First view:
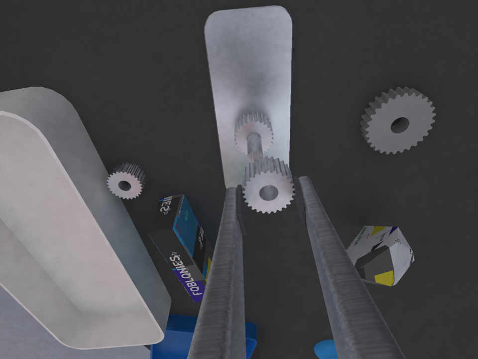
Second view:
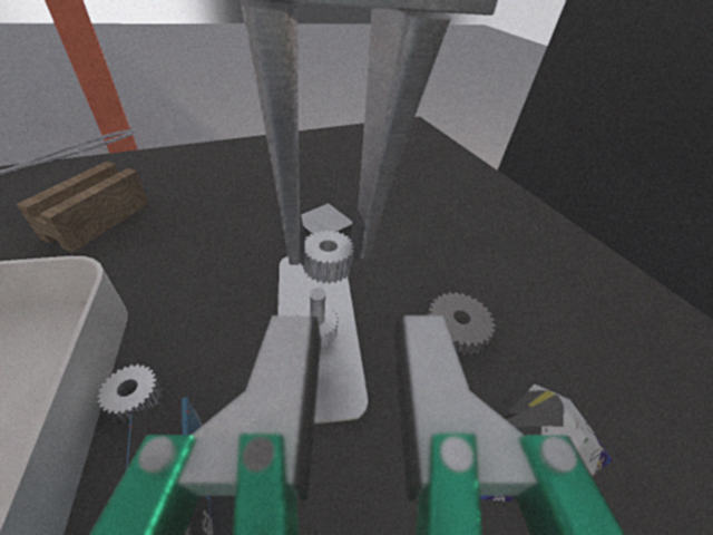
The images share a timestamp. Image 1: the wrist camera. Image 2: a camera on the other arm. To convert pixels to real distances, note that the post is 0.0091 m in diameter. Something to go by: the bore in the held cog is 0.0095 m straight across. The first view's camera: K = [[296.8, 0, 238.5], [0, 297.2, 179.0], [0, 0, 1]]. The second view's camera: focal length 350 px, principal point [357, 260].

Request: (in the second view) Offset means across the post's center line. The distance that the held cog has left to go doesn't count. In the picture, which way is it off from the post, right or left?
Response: right

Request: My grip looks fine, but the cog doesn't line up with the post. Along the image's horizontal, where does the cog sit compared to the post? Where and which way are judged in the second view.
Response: To the right of it.

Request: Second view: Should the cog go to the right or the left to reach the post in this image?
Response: The left
